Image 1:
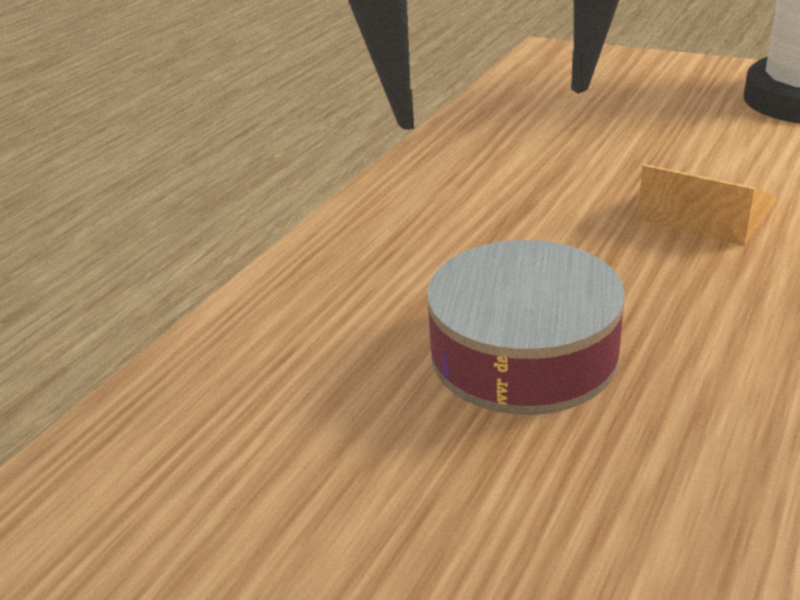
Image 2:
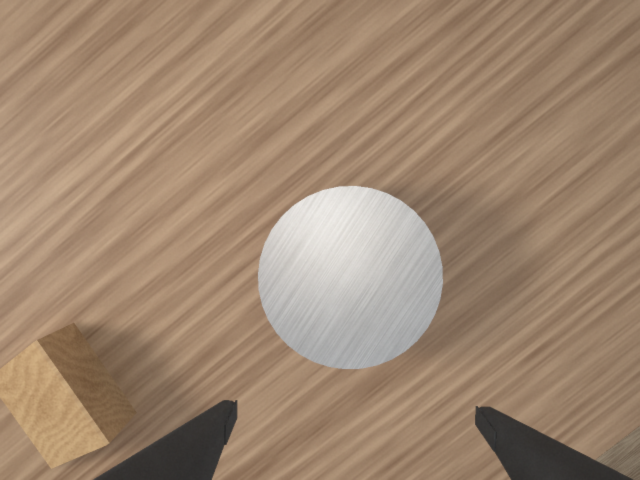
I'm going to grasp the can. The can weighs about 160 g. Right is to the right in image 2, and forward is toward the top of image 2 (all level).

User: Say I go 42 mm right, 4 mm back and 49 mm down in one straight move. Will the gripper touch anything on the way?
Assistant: No
